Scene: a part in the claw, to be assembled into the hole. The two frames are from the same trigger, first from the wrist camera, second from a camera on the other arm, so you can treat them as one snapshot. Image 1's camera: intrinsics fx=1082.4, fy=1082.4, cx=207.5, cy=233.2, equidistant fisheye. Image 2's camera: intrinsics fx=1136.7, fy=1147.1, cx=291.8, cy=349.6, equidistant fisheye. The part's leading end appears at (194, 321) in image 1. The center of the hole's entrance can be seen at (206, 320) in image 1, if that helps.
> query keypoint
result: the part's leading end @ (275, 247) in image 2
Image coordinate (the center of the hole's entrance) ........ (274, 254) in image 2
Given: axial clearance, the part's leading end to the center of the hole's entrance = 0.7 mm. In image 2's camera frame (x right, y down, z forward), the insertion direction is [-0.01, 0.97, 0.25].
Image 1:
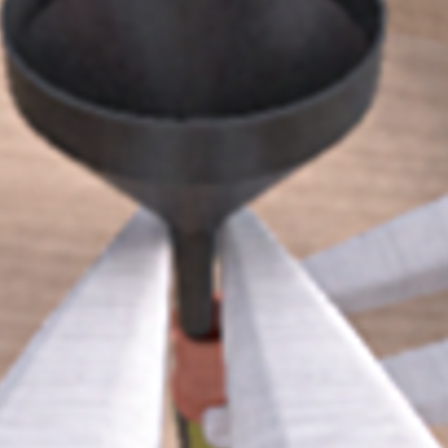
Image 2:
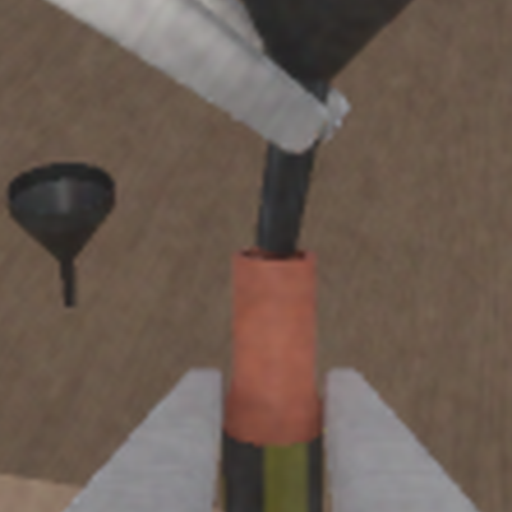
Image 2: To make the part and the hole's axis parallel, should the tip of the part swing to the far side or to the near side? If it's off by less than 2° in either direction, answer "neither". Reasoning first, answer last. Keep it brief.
If it were straight, the part would be seen about 80° from end-on
It's seen about 76° from end-on
Its tail end leans 80 - 76 = 4° to the near side, so its tip points to the far side
So: near side
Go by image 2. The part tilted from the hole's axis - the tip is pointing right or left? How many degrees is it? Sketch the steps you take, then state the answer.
Tip at (275, 247)
30 mm back along its center line: (306, 61)
If it were straight, that would be at (277, 58)
The difference has a component of 28.7 px right
At about 6.4 px/mm, that's 28.7 / 6.4 = 4.5 mm
Its tail end leans asin(4.5 / 30) = 9° that way, so its tip points left
So: left, 9°
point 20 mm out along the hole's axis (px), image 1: (202, 262)
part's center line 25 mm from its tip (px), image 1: (193, 227)
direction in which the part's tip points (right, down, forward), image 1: [-0.01, 0.70, 0.72]
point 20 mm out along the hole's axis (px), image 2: (275, 127)
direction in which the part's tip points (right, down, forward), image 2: [-0.16, 0.93, 0.33]
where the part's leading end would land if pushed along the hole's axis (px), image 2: (275, 251)
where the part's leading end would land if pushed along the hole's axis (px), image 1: (194, 323)
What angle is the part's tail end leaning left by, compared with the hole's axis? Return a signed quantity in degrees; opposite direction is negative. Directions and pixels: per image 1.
-3
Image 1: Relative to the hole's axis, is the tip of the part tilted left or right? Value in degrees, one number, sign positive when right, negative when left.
-3
